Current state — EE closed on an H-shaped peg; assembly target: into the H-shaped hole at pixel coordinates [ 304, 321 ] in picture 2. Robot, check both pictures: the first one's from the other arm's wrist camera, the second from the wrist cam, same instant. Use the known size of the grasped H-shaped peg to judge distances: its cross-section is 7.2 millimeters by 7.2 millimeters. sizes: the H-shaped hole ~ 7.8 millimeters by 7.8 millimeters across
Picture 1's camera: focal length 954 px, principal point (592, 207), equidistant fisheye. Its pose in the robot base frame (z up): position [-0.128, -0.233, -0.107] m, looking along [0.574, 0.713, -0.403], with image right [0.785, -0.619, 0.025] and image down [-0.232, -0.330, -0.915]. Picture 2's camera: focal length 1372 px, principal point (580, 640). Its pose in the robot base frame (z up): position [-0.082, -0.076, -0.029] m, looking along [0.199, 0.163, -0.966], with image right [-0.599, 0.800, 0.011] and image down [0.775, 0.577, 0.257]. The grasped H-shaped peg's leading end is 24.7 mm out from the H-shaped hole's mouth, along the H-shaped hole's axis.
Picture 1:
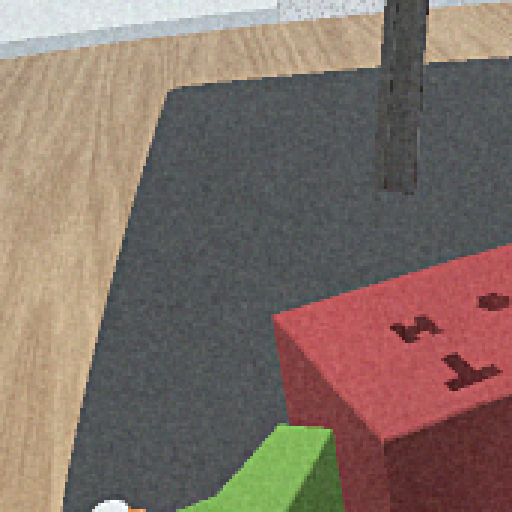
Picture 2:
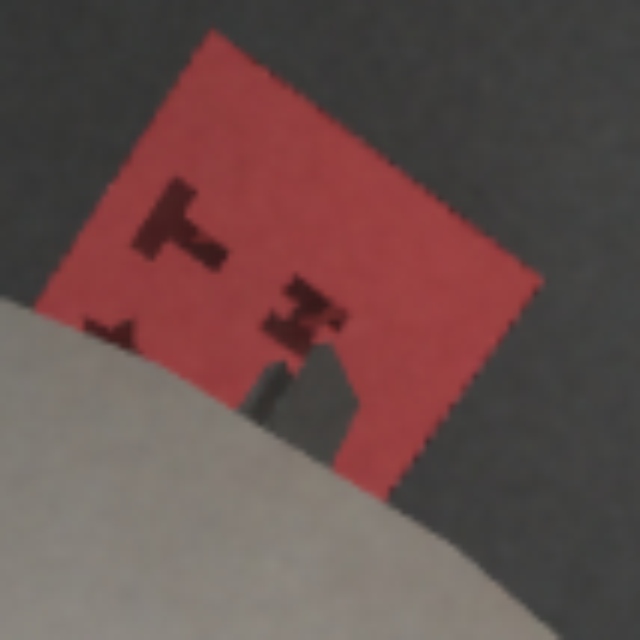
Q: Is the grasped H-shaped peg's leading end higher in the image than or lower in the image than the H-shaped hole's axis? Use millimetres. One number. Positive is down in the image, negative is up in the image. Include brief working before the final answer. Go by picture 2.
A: Tip at (314, 383), H-shaped hole at (304, 321)
Gap along the axis ≈ 24.7 mm
Pushed straight in, it lands at (350, 368)
Its miss has a component of 47.0 px down in the image
Scale that way ≈ 8.43 px/mm
Offset = 47.0 / 8.43 = 5.6 mm
Answer: 5.6
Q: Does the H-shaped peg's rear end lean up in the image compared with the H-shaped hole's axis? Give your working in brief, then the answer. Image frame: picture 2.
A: Tip at (314, 383)
10 mm back along its center line: (297, 414)
If it were straight, that would be at (296, 391)
The difference has a component of 23.6 px down in the image
At about 10.38 px/mm, that's 23.6 / 10.38 = 2.3 mm
Its rear end leans asin(2.3 / 10) = 13° that way, so its tip points up in the image
Answer: no
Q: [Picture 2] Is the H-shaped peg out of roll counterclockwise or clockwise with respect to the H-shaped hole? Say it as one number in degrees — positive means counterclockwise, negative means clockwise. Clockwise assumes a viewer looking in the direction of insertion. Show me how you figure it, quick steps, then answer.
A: Across its tip, its midline runs from (298, 352) to (330, 414)
Matched to the H-shaped hole, that would run from (284, 363) to (344, 403)
So it's rolled about 32° clockwise
Answer: -32
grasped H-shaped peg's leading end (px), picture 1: (394, 189)
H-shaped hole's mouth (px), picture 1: (416, 327)
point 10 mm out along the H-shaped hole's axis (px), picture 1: (412, 279)
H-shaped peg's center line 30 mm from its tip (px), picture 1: (405, 21)
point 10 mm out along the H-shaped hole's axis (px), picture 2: (287, 324)
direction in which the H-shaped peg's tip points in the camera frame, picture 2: [0.00, -0.47, 0.88]
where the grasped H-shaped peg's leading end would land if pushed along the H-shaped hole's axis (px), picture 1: (402, 308)
